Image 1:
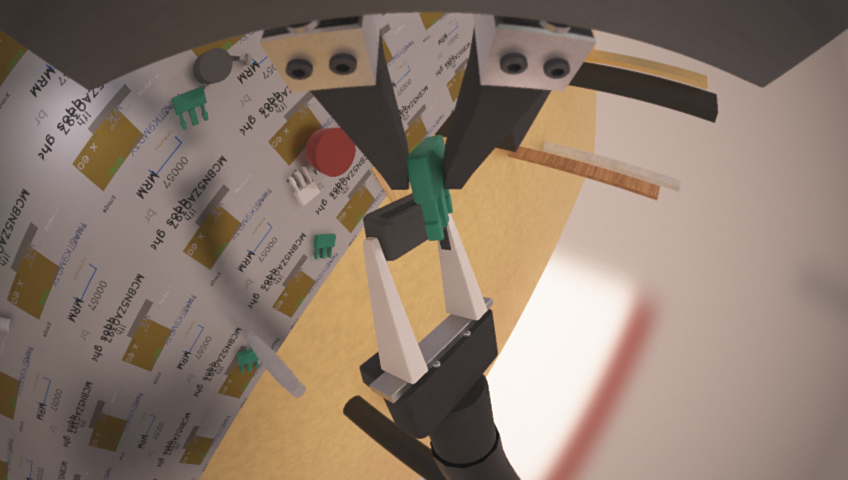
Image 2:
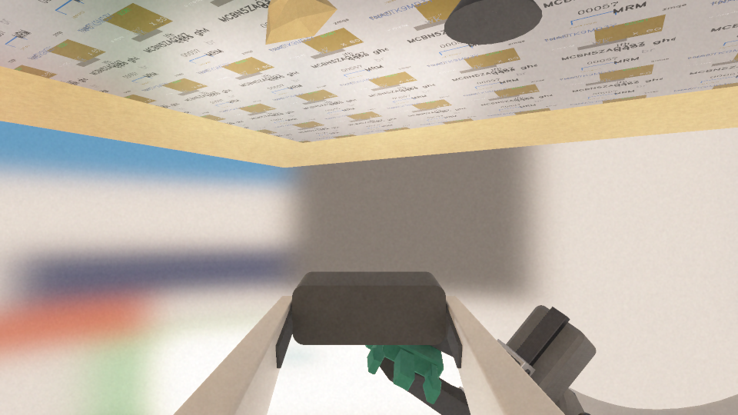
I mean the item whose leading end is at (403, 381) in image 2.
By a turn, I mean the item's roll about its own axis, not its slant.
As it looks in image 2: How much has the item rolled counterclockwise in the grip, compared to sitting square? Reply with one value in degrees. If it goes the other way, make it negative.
13
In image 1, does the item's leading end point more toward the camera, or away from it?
Away
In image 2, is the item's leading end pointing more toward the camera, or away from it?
Toward
